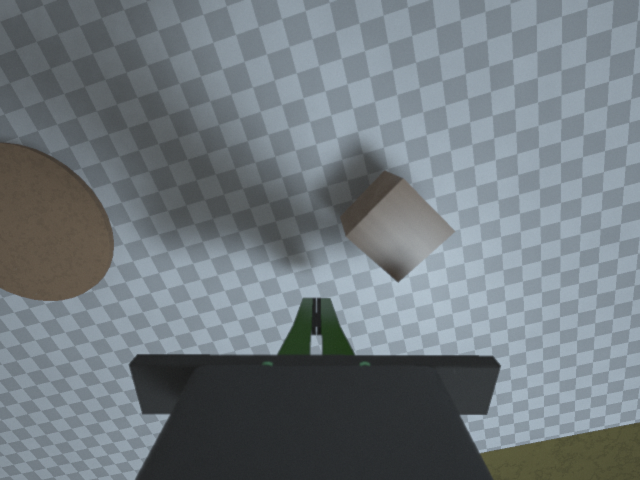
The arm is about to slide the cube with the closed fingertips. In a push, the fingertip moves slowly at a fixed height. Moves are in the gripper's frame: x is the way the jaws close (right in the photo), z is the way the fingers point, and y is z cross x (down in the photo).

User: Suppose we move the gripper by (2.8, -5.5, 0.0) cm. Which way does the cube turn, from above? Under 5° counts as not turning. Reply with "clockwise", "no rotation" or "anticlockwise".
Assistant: clockwise

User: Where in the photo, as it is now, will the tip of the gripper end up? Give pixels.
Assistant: (372, 206)

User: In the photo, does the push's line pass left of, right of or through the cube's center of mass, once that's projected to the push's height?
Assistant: Left of it
